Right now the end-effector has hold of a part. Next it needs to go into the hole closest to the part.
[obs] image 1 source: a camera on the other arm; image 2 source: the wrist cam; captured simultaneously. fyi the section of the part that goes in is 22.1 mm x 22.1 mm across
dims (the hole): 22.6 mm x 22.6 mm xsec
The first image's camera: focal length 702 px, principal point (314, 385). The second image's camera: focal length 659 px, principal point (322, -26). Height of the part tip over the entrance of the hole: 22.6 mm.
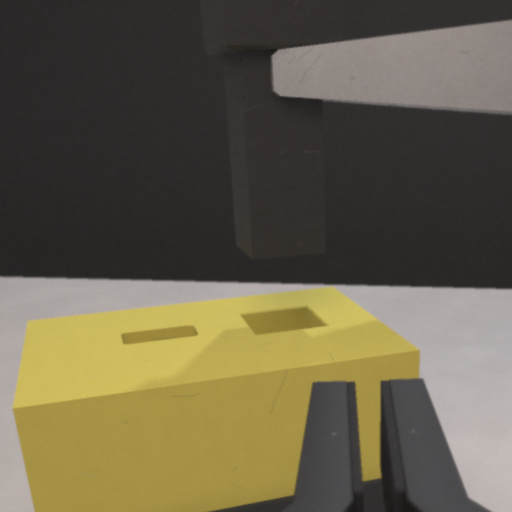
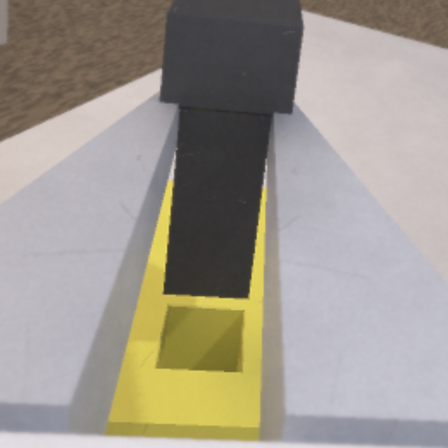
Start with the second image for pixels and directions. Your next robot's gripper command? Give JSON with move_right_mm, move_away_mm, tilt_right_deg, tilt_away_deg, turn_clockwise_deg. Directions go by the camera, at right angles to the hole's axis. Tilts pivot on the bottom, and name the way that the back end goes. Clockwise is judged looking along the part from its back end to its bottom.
{"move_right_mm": 0.2, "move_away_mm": 0.0, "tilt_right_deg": 0, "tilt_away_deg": 0, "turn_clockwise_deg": 0}
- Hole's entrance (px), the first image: (282, 319)
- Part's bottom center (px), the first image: (279, 248)
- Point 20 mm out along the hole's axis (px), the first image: (279, 256)
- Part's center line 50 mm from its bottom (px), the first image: (271, 68)
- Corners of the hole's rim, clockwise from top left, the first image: (240, 313), (306, 305), (328, 325), (256, 334)
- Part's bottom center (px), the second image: (209, 268)
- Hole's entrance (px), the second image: (203, 336)
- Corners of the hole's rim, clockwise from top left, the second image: (168, 304), (244, 309), (241, 371), (155, 367)
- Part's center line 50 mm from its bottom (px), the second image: (228, 101)
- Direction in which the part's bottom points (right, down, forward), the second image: [-0.13, 0.96, 0.23]
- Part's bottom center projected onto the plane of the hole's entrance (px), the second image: (202, 336)
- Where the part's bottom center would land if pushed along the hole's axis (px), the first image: (282, 319)
